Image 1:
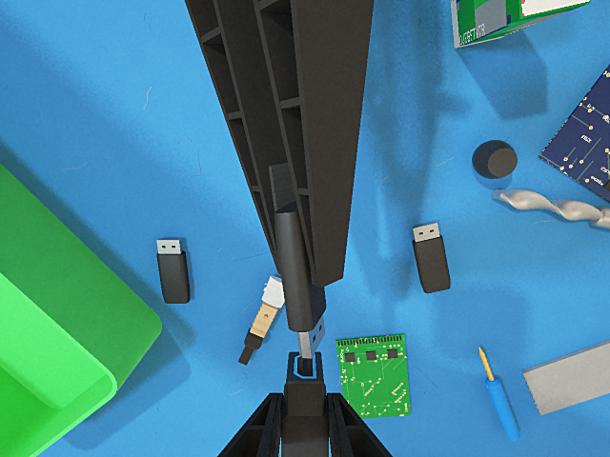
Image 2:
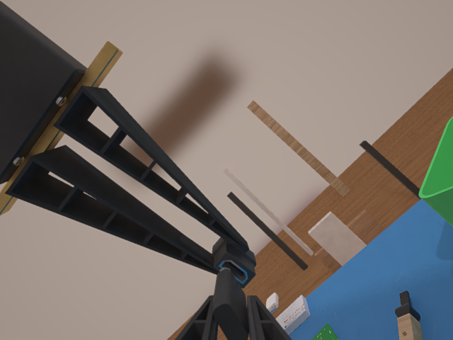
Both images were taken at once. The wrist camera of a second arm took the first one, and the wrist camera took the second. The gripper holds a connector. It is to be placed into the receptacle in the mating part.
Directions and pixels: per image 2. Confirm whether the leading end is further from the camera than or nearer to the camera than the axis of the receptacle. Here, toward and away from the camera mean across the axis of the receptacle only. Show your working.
Image 2: leading end at (231, 279), receptacle at (234, 270)
Image 1: leading end at (311, 345), receptacle at (304, 365)
Let g be the gap along the axis, d the offset away from image 2's camera, and s the offset to the right in image 2
s ≈ -2.0 mm
In image 2 it looks 4.0 mm out along the axis: 0.48 g + 0.88 d + 0.01 s = 4.0
In image 1 it looks 5.6 mm out along the axis: 0.9 g + 0.29 d + 0.33 s = 5.6
Solving: g = 6.7 mm, d = 0.9 mm
Final answer: further

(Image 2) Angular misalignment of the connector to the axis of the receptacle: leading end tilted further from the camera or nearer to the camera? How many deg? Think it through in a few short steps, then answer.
If it were straight, the connector would be seen about 30° from end-on
It's seen about 20° from end-on
Its tail end leans 30 - 20 = 10° nearer to the camera, so its leading end points further from the camera
Final answer: further, 10°

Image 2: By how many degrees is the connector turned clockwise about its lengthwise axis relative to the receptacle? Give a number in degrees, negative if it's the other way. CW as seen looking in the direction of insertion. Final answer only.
+20

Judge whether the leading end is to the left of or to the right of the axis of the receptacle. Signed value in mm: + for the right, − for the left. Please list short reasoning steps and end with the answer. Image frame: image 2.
Leading end at (231, 279), receptacle at (234, 270)
Gap along the axis ≈ 6.7 mm
Pushed straight in, it lands at (230, 272)
Its miss has a component of 3.9 px to the left
Scale that way ≈ 1.94 px/mm
Offset = 3.9 / 1.94 = 2.0 mm
Final answer: -2.0
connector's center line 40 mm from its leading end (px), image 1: (295, 216)
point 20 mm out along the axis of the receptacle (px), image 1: (304, 301)
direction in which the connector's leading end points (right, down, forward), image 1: [0.12, 0.96, 0.24]
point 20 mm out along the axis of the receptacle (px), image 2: (236, 293)
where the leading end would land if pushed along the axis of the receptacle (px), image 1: (311, 366)

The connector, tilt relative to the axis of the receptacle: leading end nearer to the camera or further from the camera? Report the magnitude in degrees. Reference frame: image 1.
further, 7°

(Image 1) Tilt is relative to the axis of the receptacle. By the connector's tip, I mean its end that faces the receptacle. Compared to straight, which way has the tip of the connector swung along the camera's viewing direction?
Away from the camera

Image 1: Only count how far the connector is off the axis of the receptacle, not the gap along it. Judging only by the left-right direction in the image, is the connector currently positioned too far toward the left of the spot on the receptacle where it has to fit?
No

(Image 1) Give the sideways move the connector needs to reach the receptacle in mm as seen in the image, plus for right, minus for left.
-2.1 mm
